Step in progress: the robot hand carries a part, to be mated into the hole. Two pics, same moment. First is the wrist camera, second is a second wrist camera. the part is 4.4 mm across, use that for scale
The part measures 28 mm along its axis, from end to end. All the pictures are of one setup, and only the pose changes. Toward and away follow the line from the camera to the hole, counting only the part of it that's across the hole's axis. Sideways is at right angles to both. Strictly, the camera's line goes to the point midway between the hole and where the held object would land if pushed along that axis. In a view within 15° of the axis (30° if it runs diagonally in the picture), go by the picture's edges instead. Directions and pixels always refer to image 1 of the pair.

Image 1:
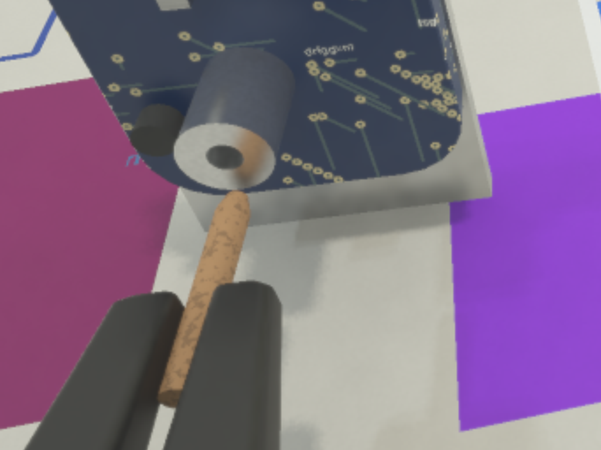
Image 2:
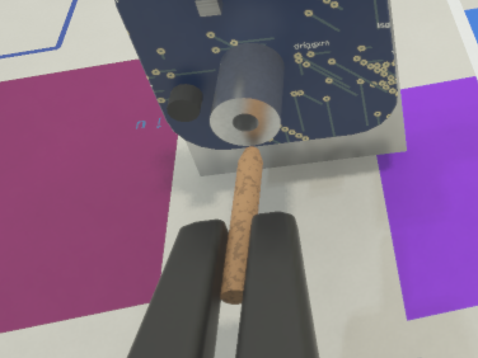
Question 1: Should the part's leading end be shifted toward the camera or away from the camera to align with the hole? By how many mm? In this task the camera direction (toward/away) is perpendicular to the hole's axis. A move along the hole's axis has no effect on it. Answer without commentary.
5 mm toward
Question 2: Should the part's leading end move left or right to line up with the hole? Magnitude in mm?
3 mm left
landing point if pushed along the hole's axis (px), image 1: (240, 188)

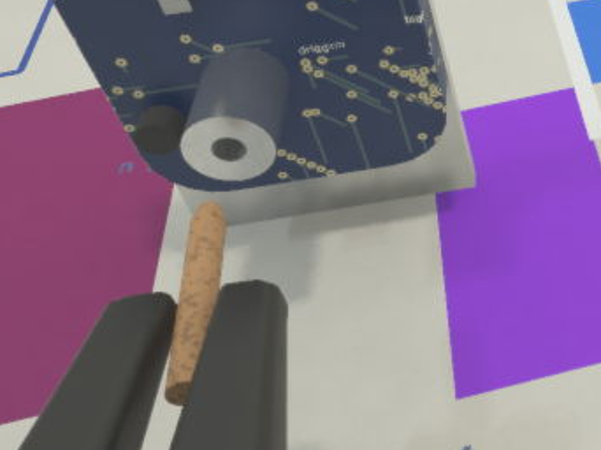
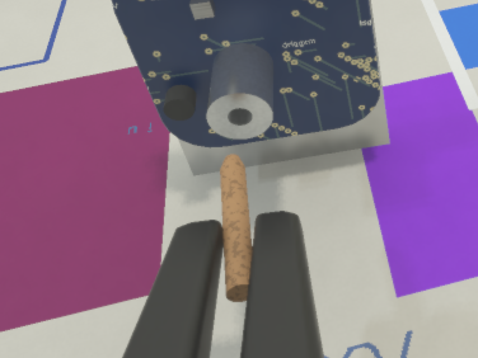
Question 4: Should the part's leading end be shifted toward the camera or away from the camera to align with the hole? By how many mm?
2 mm toward
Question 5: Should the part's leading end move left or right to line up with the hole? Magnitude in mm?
0 mm
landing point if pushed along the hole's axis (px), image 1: (222, 161)

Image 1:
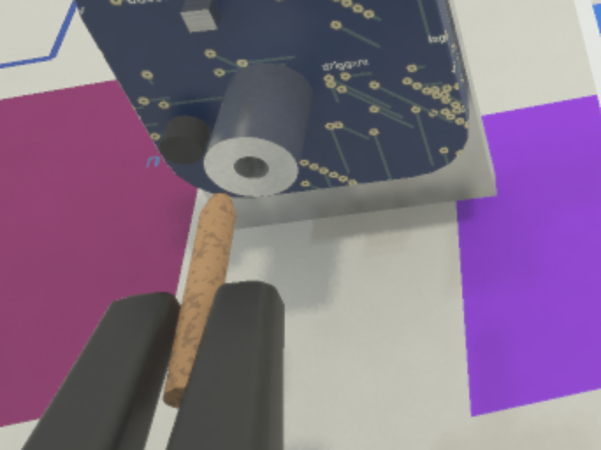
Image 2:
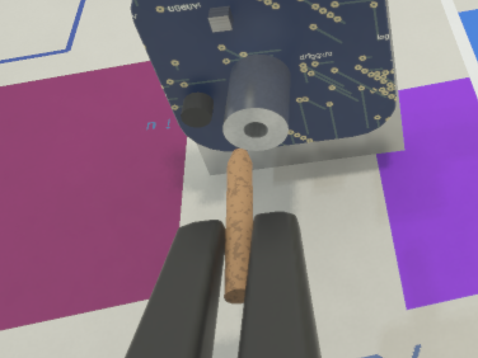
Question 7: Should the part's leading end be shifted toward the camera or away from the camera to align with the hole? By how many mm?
1 mm away
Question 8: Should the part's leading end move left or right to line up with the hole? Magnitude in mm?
3 mm right
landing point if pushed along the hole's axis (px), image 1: (232, 160)

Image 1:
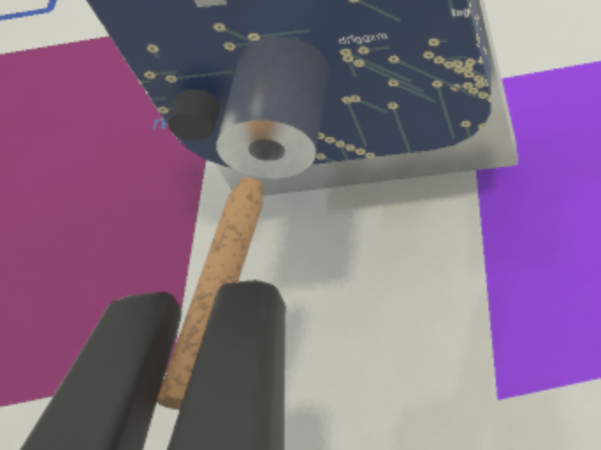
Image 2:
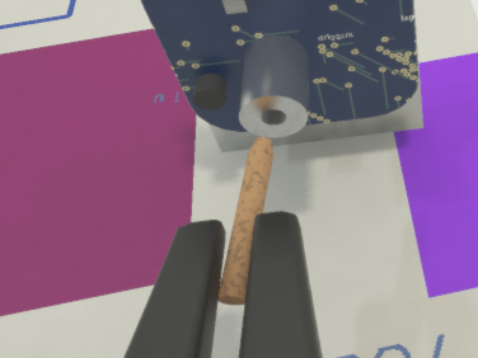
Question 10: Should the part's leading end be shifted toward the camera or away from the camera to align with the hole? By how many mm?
3 mm toward
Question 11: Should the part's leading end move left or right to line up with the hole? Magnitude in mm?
1 mm right
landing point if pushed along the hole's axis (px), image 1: (256, 160)

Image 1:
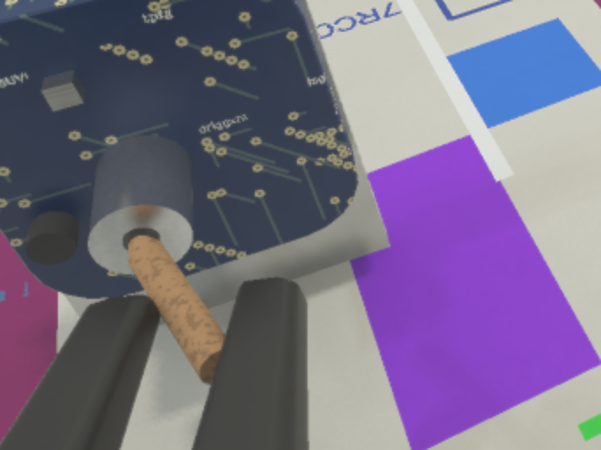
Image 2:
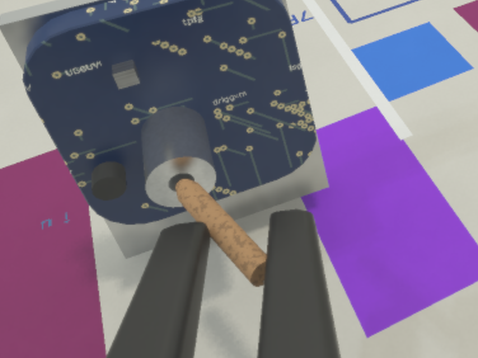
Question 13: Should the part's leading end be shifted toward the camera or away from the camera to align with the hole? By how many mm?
2 mm away
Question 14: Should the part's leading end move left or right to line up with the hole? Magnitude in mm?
0 mm
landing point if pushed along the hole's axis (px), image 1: (140, 231)

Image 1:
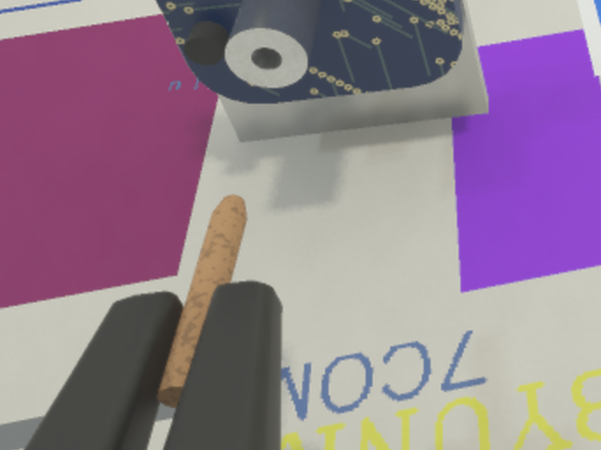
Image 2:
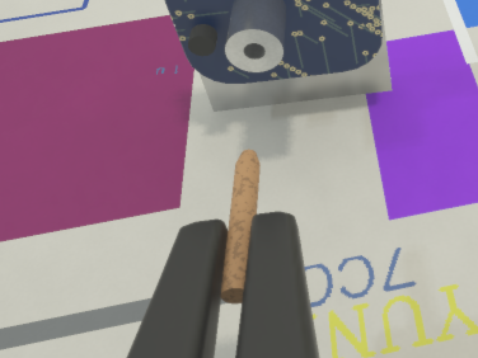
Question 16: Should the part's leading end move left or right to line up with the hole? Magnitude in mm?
1 mm left
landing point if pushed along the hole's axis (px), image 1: (275, 58)
